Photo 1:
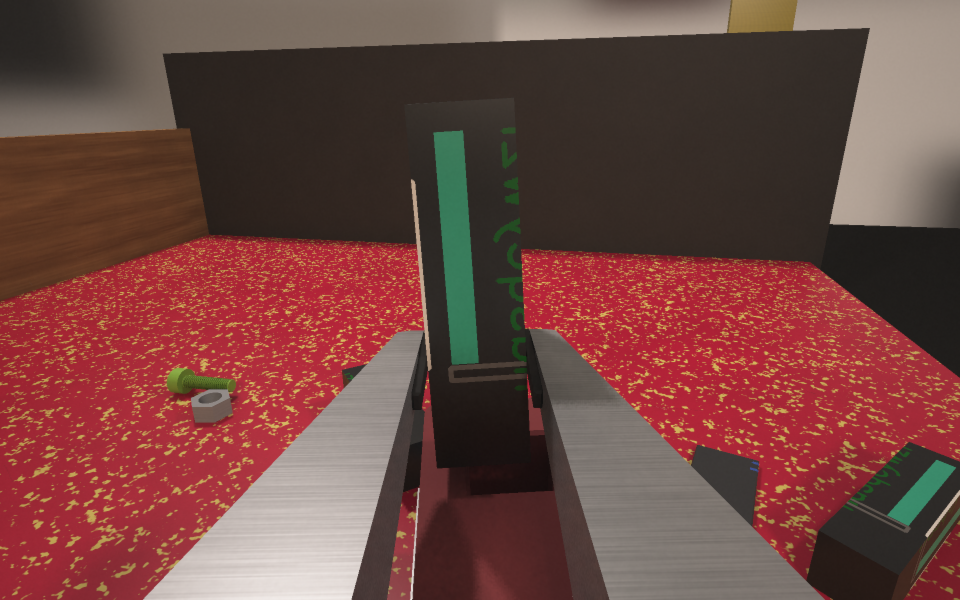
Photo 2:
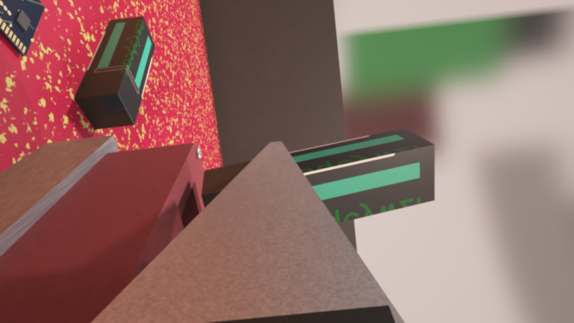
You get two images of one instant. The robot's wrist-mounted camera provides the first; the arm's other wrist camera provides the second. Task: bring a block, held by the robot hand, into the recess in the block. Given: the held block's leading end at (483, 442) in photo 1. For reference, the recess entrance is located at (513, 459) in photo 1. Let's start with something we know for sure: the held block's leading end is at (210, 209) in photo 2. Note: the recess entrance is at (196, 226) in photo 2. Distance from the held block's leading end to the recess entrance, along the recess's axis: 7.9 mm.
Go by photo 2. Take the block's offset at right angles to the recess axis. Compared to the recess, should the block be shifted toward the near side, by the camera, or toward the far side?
Toward the far side, 6.8 mm.

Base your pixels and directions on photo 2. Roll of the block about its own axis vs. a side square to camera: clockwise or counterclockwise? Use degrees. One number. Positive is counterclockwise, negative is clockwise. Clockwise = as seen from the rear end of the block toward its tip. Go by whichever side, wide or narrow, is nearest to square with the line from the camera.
27

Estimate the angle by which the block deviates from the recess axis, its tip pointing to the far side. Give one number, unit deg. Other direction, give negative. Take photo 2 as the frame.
-4

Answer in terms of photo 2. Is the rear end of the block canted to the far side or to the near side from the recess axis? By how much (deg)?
4° to the far side

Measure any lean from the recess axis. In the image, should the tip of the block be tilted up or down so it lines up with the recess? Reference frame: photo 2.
up

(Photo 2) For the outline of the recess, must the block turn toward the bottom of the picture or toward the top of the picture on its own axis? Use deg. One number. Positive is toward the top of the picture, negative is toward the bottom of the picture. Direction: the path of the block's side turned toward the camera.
-3
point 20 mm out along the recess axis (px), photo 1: (514, 397)
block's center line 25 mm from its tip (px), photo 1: (477, 355)
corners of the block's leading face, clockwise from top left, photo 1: (442, 425), (523, 420), (531, 462), (436, 468)
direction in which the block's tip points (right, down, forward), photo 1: [0.06, 0.97, 0.22]
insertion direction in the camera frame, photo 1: [0.01, 0.94, 0.33]
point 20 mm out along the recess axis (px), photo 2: (244, 220)
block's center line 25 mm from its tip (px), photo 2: (272, 195)
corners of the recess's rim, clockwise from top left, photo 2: (194, 184), (206, 233), (197, 272), (182, 217)
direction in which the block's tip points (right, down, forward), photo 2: [-0.97, 0.21, -0.11]
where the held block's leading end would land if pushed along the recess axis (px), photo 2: (190, 211)
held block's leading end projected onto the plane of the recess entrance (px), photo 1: (483, 466)

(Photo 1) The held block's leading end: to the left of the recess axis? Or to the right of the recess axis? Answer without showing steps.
left

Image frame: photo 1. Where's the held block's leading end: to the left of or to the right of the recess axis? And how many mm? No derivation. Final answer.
8.4 mm left
